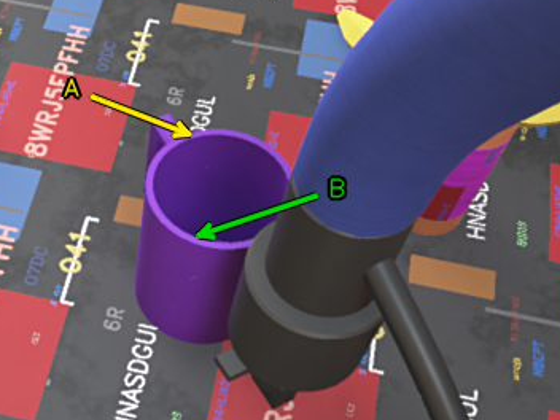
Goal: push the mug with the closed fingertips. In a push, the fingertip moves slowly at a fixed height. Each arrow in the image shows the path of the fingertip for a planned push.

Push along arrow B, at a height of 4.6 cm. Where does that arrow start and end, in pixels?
From [316, 195] to [199, 235]

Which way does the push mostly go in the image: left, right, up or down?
left

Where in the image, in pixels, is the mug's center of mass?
[202, 240]

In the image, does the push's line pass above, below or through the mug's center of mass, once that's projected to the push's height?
Through it

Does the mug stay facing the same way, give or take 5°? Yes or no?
Yes
